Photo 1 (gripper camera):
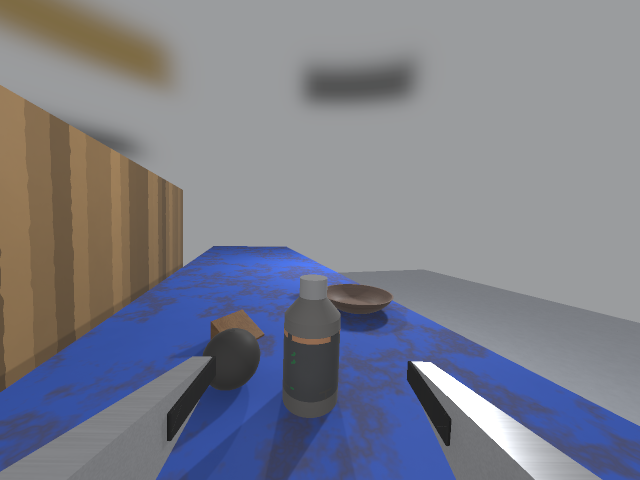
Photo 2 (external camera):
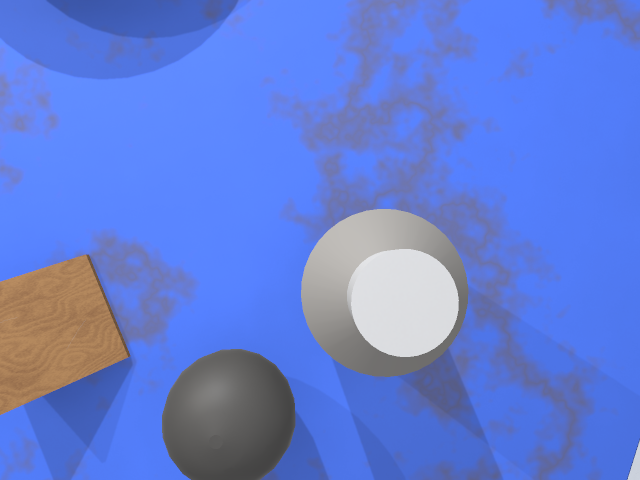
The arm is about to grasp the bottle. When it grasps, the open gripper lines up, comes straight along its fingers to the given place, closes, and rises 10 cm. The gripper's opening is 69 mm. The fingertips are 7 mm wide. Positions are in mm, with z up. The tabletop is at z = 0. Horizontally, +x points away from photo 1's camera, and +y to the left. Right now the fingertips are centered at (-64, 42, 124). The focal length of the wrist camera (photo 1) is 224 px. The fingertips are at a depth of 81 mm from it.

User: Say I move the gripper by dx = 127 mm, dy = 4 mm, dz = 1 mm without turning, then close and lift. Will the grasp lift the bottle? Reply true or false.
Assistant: false
